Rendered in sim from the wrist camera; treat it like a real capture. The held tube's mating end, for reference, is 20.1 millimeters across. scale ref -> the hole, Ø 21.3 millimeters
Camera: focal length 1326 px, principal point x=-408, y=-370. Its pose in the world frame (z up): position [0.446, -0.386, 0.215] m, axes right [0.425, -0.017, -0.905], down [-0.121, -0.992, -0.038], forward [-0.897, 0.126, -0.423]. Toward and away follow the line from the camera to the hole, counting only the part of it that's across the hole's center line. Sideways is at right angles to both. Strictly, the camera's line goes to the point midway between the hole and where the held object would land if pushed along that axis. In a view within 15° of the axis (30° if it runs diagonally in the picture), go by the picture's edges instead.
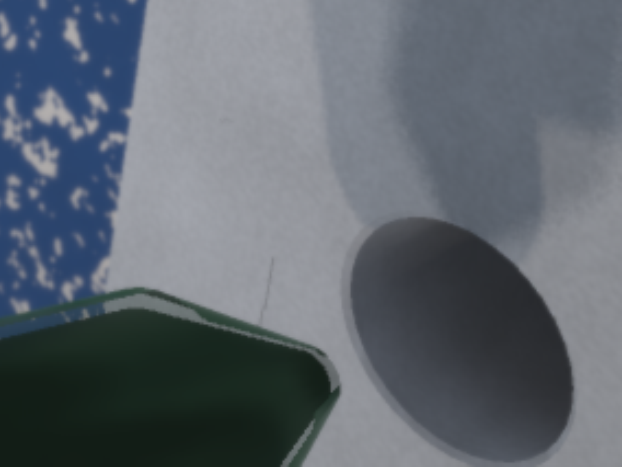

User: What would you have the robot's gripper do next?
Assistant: It's lined up and straight, so push it straight in.

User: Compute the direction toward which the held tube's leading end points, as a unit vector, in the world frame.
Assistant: [0.00, 0.00, -1.00]

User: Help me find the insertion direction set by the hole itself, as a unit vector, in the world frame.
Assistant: [0.00, 0.00, -1.00]

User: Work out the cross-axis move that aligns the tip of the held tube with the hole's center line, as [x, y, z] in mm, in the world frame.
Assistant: [0.4, 0.1, 0.0]
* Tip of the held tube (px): x=315, y=374
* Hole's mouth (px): x=449, y=336
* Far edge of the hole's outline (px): x=365, y=361
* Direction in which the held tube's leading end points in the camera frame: [0.91, 0.04, 0.42]
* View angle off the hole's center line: 37.9 degrees
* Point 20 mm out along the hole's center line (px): x=309, y=378

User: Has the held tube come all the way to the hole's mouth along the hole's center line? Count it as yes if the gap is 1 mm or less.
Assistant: No
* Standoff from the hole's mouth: 18.7 mm
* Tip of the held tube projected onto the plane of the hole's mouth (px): x=445, y=336
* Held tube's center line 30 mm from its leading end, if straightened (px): x=67, y=447
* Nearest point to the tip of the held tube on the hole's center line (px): x=319, y=375
